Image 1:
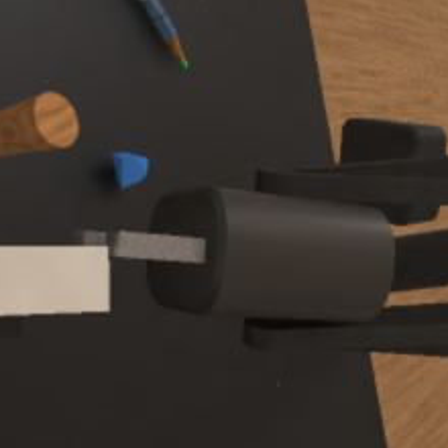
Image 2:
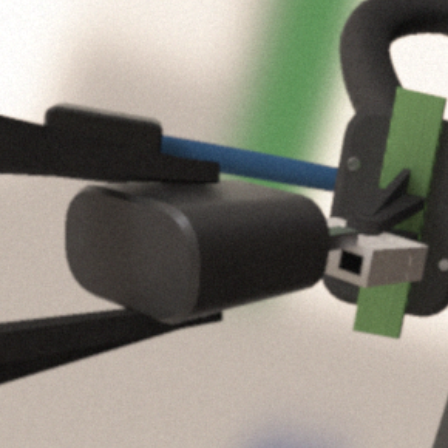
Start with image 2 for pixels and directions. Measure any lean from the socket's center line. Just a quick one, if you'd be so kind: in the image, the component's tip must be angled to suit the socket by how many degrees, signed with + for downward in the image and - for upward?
+5°

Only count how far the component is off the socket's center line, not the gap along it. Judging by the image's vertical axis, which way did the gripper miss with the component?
Up

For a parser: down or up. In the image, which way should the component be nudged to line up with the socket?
down

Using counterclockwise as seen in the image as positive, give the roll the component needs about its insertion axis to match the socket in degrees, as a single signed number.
-2

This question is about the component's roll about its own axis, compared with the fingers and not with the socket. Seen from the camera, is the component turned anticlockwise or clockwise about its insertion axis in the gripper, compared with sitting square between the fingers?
Clockwise

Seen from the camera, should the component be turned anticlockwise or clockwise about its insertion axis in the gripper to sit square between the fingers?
Anticlockwise

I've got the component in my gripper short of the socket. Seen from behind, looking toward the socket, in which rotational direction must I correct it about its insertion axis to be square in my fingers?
Counter-clockwise
